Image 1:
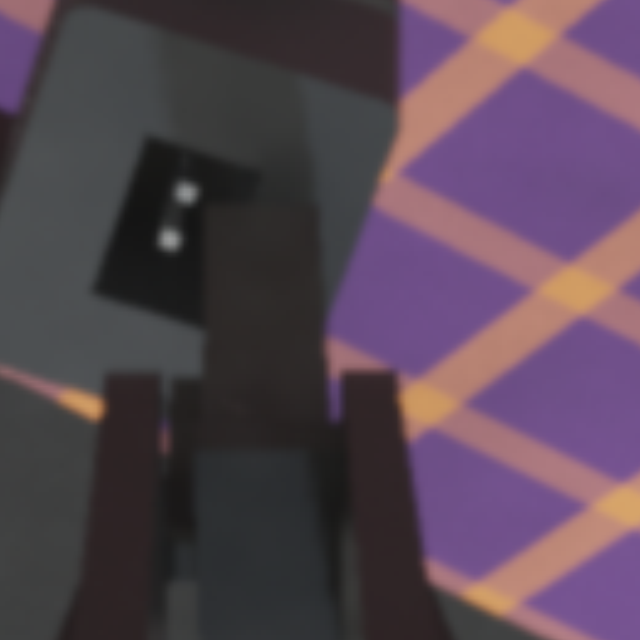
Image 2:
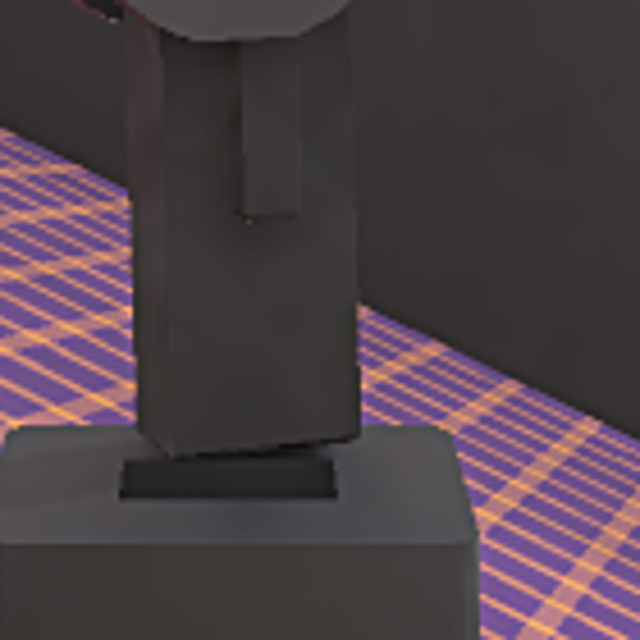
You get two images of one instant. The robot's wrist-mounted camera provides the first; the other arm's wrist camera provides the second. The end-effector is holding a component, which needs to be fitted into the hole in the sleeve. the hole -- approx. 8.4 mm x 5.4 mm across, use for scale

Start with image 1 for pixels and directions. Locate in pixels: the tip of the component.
[263, 282]

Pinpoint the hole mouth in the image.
[175, 233]

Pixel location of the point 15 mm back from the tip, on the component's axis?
[267, 473]

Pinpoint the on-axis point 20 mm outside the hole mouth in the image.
[137, 495]

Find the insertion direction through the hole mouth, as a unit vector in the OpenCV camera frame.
[0.08, -0.28, 0.96]

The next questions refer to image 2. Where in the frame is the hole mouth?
[228, 479]

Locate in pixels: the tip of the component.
[248, 439]

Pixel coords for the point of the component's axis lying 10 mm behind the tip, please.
[240, 194]

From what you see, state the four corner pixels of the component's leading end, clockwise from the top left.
[136, 436], [318, 417], [362, 442], [173, 463]

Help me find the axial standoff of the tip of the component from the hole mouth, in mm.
0

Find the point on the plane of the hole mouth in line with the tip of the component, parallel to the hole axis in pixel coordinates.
[248, 447]

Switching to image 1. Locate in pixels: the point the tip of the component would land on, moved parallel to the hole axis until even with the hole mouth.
[263, 278]

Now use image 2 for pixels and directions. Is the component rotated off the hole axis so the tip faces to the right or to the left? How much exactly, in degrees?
1.7° right

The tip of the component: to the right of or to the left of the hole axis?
right

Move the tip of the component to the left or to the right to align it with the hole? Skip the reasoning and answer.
left

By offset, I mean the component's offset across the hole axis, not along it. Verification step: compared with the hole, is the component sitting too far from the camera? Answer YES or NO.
YES

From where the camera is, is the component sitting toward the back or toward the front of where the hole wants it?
back

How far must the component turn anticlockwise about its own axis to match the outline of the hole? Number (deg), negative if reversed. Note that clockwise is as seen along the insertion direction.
-18.9

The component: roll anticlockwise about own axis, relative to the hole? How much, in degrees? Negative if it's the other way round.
18.9

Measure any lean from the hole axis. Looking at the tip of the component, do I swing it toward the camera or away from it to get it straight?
Away

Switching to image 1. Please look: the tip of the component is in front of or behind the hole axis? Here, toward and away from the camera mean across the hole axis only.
behind

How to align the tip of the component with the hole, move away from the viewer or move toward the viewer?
toward
